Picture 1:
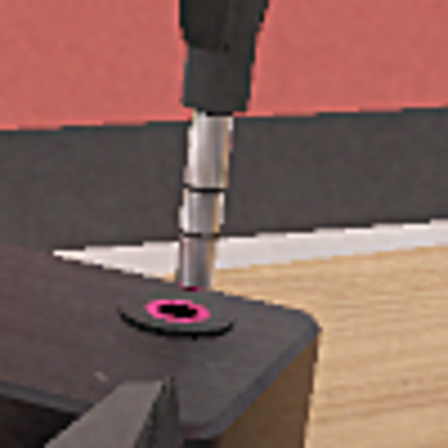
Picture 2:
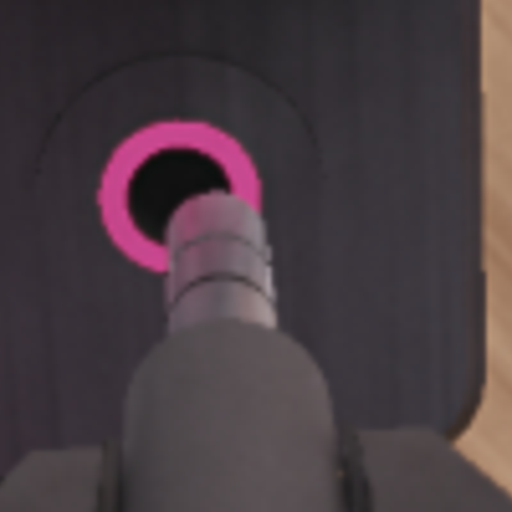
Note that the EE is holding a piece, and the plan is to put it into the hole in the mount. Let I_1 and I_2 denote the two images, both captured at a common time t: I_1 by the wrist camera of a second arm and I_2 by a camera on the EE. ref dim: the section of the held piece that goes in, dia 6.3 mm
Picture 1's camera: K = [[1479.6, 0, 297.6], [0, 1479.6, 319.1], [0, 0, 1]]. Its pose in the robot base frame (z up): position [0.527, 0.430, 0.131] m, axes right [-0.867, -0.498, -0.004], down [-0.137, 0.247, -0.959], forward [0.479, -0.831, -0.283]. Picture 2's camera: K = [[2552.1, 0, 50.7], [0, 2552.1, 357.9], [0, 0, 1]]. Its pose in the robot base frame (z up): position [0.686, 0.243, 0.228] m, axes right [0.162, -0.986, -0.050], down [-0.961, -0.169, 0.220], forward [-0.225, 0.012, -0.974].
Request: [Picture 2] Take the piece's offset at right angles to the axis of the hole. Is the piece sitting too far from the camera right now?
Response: Yes
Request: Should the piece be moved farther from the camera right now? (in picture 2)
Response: No
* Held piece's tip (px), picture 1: [193, 287]
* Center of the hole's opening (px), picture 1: [177, 310]
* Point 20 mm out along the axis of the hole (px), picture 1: [191, 192]
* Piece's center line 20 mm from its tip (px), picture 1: [207, 168]
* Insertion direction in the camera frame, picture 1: [-0.13, 0.94, 0.32]
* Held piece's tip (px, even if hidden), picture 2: [215, 235]
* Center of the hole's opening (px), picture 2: [179, 198]
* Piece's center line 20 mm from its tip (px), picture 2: [222, 347]
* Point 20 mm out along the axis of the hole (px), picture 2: [182, 301]
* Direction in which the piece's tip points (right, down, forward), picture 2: [0.04, -0.36, 0.93]
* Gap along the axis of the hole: 3.9 mm
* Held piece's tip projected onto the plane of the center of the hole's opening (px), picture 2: [214, 217]
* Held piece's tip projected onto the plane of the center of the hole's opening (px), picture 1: [190, 309]
